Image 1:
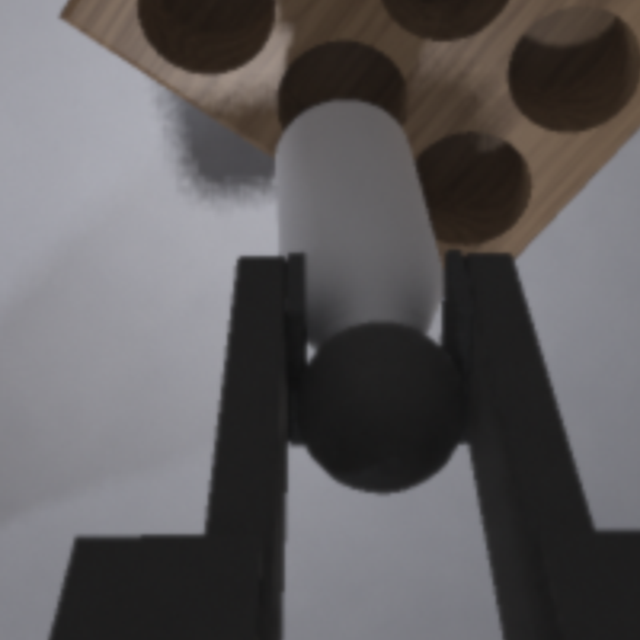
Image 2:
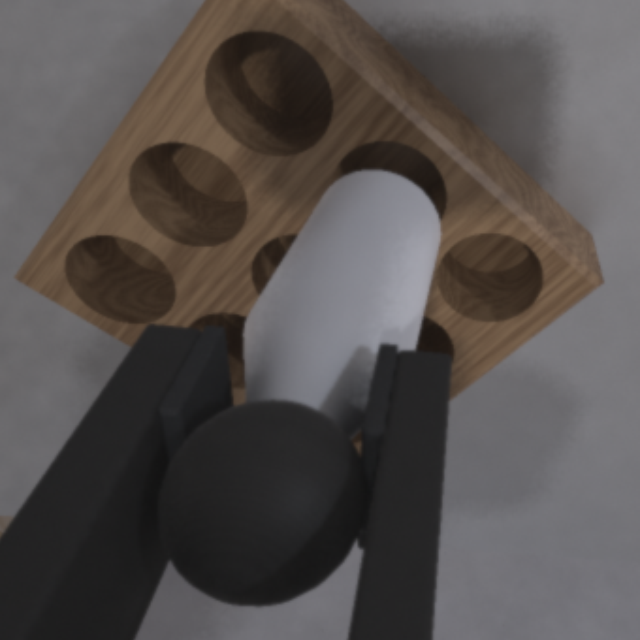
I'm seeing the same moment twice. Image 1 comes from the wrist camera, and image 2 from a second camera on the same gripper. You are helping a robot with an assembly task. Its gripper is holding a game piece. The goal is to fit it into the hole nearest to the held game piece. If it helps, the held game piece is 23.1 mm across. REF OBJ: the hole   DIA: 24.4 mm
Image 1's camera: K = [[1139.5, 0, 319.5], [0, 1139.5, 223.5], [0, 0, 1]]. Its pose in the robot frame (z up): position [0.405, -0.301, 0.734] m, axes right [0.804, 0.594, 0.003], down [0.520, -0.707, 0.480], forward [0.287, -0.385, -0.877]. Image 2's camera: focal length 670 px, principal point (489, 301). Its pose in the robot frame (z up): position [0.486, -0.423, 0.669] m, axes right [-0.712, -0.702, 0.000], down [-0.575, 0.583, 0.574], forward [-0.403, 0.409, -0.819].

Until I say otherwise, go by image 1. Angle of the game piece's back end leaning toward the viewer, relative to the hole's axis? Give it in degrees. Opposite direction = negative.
-2
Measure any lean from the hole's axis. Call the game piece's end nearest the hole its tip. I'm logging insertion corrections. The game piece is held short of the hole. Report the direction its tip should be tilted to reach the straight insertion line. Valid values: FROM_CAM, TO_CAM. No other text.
FROM_CAM
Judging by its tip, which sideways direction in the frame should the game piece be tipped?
Right
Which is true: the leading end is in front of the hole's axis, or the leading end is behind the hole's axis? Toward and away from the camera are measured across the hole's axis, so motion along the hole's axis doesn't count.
behind
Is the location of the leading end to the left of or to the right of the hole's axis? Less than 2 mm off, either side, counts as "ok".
ok
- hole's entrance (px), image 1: (342, 103)
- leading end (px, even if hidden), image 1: (342, 160)
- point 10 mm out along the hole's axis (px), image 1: (343, 125)
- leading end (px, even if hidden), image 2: (379, 227)
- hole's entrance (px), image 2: (389, 196)
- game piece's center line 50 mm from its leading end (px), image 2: (305, 407)
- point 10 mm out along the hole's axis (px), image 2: (383, 218)
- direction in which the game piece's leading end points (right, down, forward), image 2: [0.05, -0.54, 0.84]
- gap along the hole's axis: 18.6 mm
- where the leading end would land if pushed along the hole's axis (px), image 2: (391, 184)
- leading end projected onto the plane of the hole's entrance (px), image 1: (340, 117)
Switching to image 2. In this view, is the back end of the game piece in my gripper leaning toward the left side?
Yes
